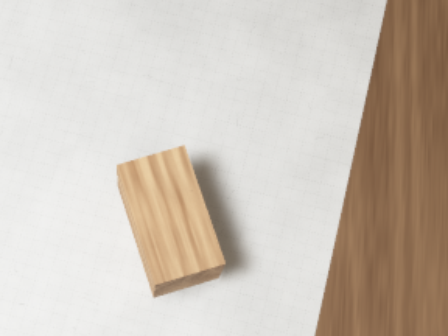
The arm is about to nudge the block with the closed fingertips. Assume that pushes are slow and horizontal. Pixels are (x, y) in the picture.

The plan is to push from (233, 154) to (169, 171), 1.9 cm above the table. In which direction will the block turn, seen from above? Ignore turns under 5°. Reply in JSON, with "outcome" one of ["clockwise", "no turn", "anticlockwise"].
{"outcome": "anticlockwise"}
